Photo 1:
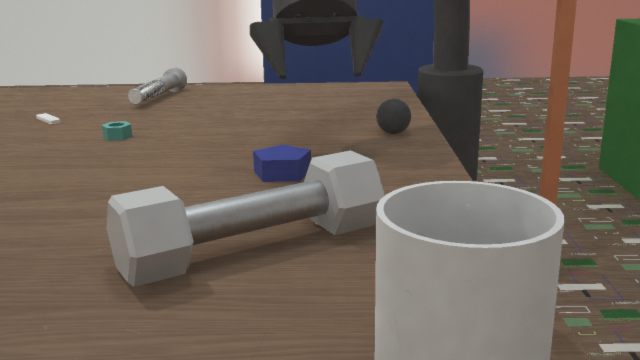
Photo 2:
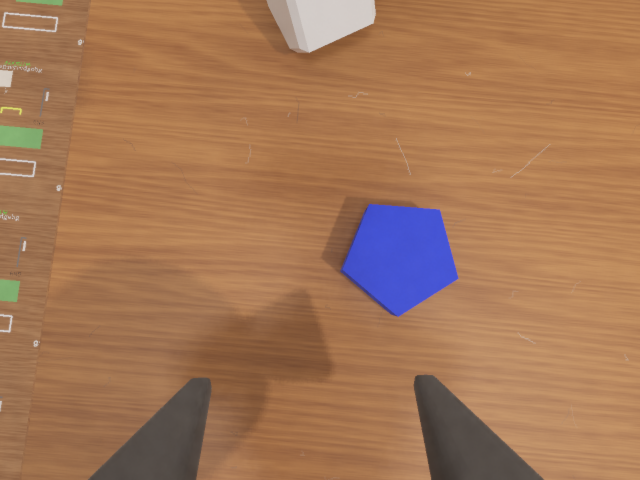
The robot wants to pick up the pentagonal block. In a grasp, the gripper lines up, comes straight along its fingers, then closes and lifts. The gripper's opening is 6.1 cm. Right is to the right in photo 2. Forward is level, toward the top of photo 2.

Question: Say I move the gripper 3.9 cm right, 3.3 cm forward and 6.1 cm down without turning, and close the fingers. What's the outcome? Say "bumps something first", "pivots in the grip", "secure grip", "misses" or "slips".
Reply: secure grip
